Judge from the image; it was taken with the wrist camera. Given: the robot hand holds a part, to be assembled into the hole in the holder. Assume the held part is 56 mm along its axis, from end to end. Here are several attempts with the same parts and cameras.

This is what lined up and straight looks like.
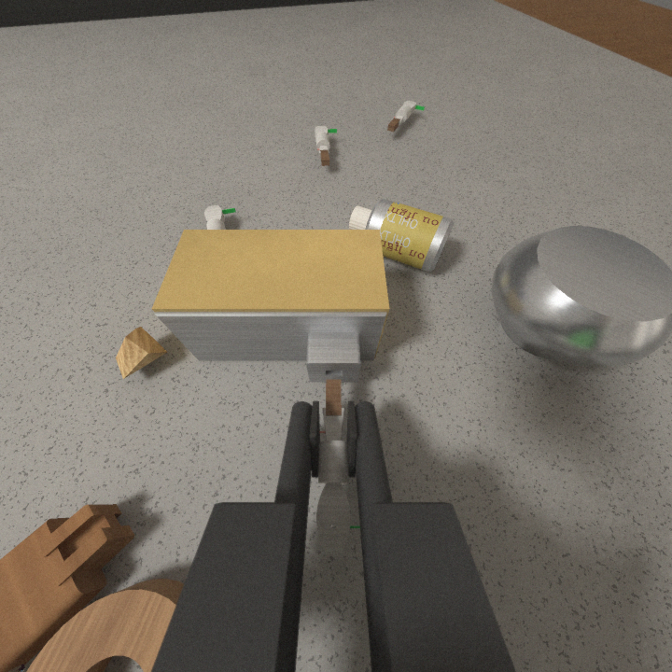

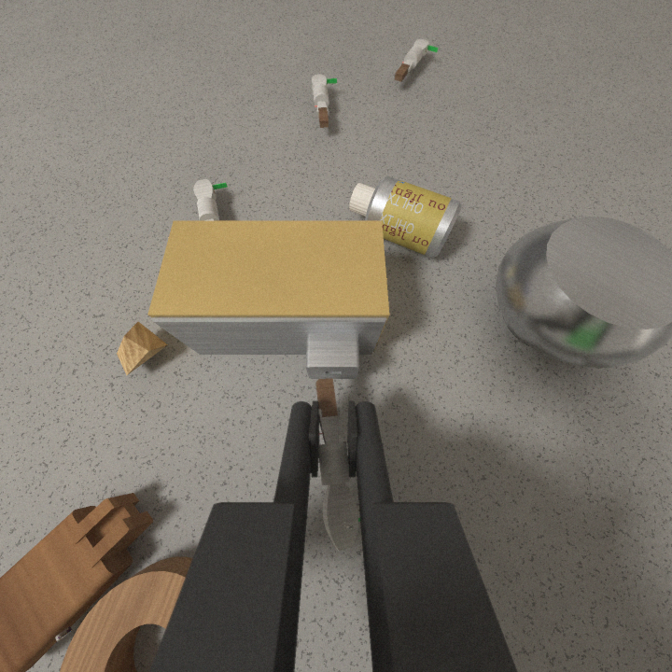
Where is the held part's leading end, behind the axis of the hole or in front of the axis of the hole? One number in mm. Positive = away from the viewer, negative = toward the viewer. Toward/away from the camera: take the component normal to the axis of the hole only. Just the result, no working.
-4.9

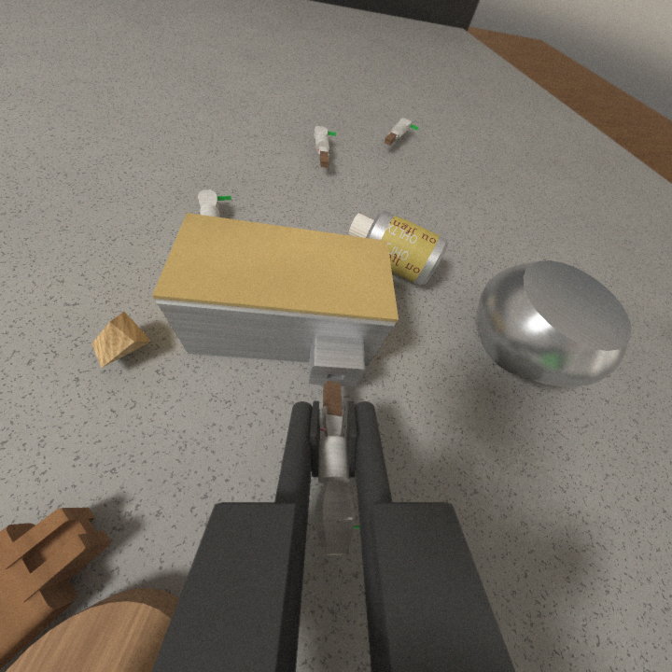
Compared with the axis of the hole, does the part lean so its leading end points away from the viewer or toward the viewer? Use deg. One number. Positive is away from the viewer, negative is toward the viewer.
10
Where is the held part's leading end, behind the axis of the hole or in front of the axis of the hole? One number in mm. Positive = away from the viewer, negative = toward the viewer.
0.9

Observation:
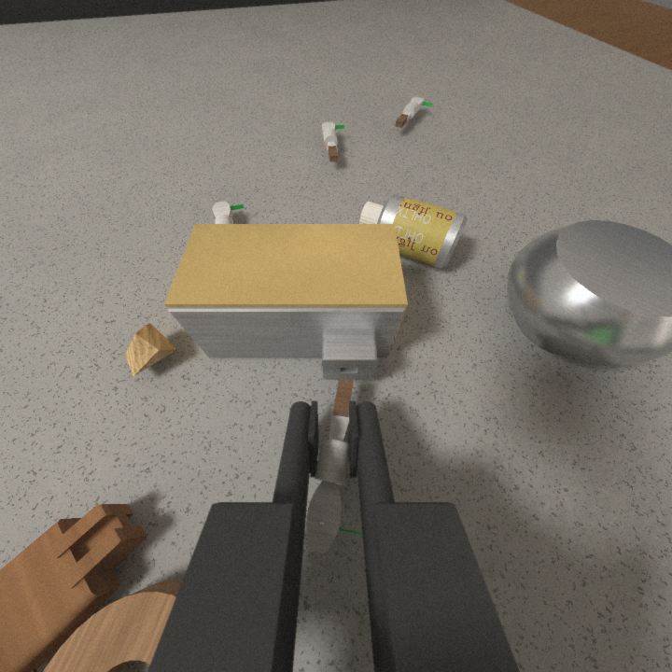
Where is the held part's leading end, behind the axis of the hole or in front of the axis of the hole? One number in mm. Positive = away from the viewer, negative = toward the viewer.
2.7

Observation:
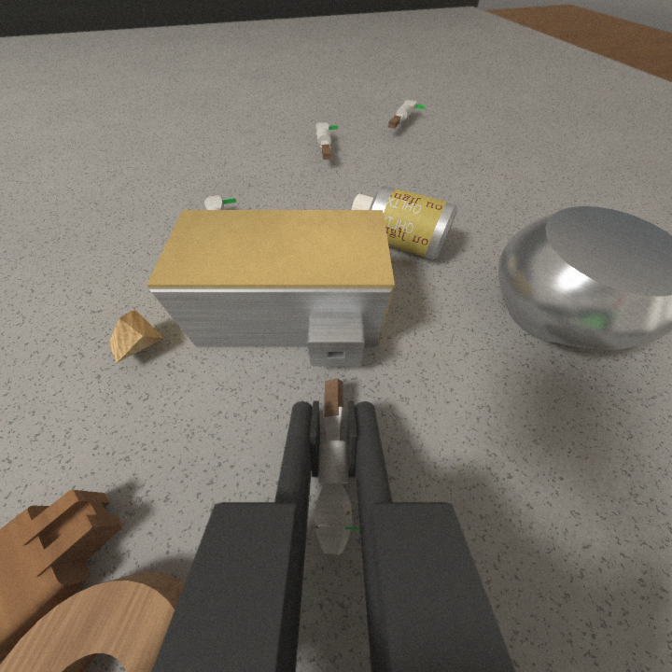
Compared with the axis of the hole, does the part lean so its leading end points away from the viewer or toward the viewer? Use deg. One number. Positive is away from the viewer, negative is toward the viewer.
-3
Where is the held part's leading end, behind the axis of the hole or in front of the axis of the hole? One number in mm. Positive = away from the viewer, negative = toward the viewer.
8.4

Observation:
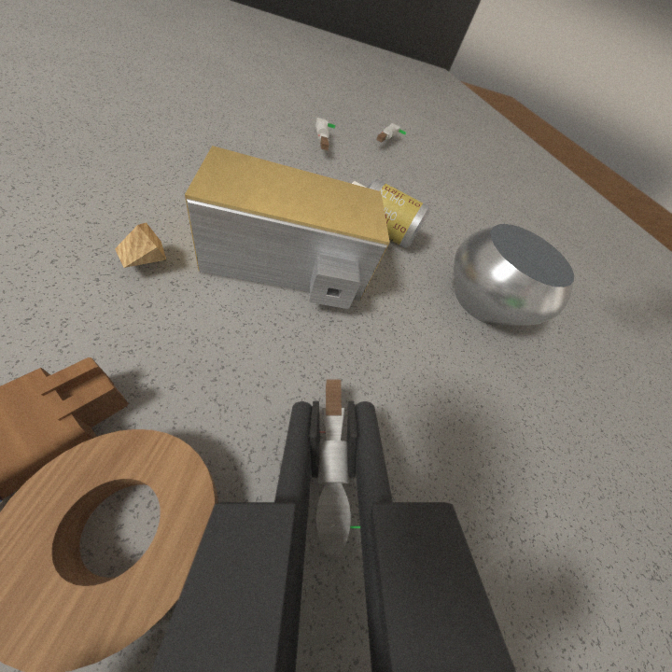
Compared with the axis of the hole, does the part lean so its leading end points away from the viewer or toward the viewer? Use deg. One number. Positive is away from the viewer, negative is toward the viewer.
-4
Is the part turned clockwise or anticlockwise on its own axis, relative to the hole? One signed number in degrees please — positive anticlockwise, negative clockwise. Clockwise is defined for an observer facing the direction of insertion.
15
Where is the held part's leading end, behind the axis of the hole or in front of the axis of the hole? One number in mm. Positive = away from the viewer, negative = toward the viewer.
4.6

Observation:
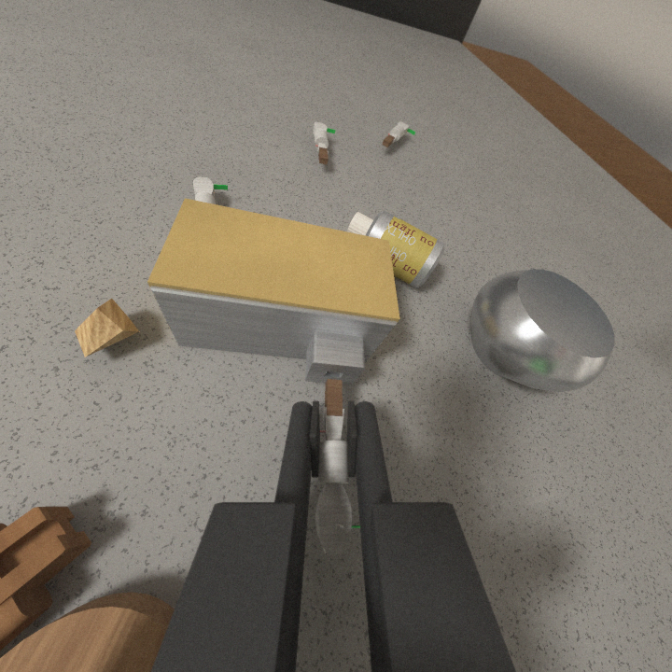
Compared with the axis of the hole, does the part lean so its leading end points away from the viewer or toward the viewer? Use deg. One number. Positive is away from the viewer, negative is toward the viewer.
0
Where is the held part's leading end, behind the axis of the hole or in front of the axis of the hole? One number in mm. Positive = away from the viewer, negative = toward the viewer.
0.1

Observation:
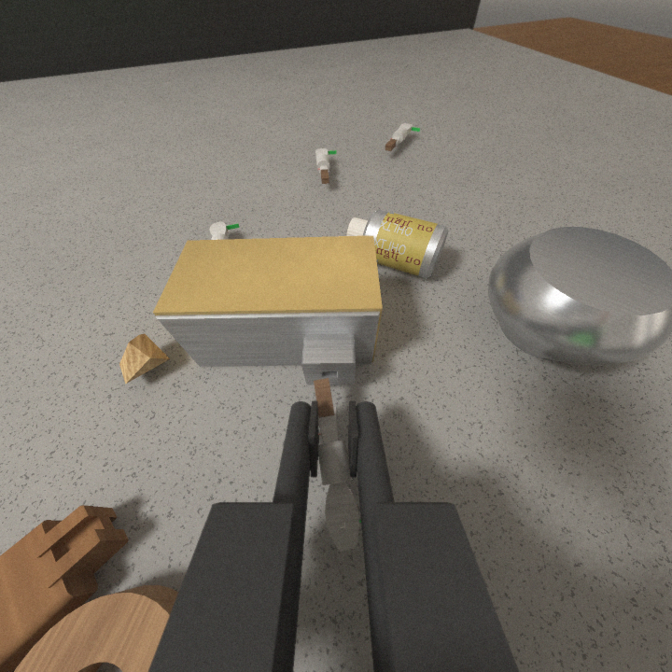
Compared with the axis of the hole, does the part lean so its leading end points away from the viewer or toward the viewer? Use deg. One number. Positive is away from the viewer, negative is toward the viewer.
-10
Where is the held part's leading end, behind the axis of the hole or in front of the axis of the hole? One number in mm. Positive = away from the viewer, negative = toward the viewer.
-2.0
